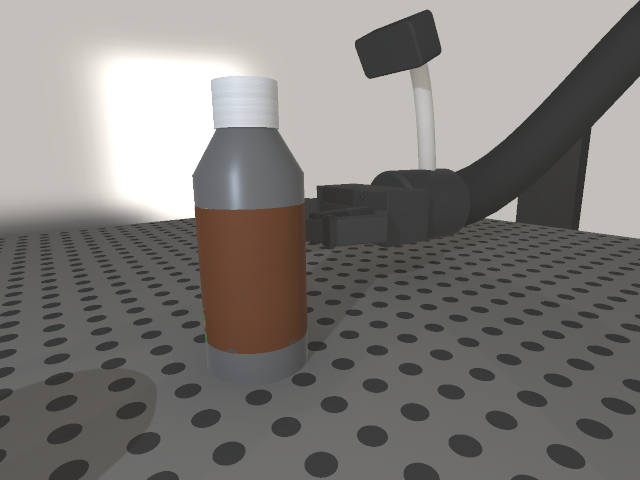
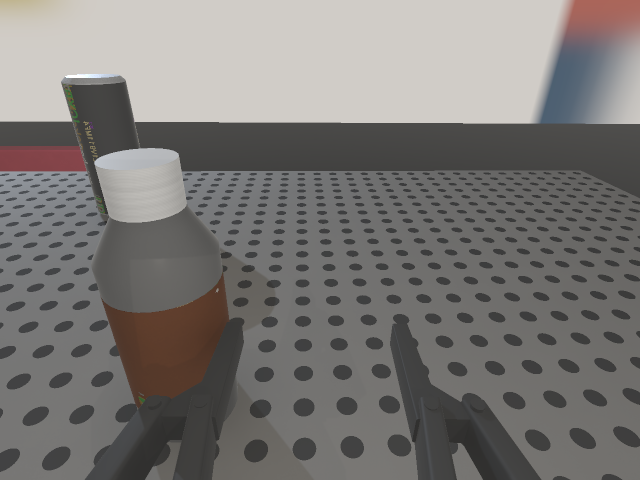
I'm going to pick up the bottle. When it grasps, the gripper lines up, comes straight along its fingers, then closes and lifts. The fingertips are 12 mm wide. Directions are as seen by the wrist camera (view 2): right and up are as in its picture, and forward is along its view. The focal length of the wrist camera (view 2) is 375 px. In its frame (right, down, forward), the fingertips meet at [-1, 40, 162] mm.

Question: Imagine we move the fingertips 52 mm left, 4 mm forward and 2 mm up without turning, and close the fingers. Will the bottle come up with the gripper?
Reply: No
